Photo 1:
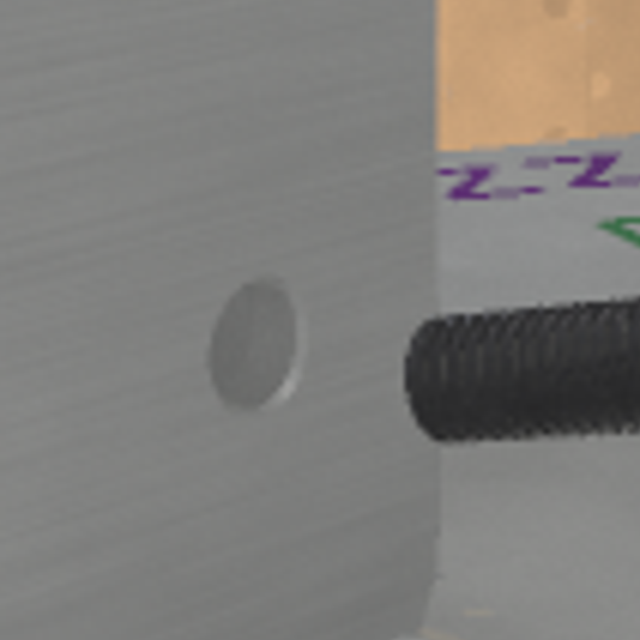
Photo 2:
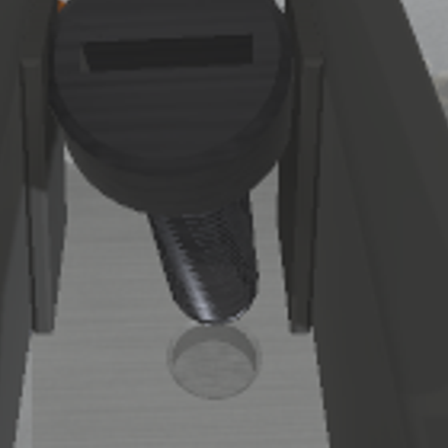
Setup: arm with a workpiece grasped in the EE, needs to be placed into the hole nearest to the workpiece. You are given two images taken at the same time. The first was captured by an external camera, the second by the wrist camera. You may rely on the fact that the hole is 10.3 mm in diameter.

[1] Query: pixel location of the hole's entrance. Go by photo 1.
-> [259, 347]

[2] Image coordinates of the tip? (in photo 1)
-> [440, 380]

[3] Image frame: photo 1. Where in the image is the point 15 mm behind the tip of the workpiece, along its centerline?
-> [603, 367]

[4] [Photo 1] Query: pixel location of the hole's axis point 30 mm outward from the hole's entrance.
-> [554, 416]

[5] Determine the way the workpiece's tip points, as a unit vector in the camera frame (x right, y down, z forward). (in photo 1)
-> [-0.77, 0.16, 0.61]

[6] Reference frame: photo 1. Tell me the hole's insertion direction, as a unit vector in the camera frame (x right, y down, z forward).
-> [-0.73, -0.07, 0.68]

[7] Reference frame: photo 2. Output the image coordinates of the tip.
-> [214, 283]

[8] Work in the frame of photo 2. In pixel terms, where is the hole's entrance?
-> [214, 356]

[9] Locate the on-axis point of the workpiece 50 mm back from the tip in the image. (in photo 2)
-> [175, 96]

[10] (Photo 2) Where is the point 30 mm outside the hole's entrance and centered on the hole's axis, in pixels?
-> [221, 223]

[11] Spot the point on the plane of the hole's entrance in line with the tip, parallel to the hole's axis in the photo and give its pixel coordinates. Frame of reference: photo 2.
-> [210, 360]

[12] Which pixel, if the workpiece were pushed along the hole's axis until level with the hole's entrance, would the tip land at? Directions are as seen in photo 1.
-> [263, 339]

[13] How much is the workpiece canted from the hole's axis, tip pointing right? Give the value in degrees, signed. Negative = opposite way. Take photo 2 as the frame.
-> 4

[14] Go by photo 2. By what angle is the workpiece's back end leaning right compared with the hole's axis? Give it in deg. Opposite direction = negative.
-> -4

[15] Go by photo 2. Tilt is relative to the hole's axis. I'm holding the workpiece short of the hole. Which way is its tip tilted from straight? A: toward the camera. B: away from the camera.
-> B

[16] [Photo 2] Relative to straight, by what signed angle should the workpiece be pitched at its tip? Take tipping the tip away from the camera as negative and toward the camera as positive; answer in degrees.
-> +13°
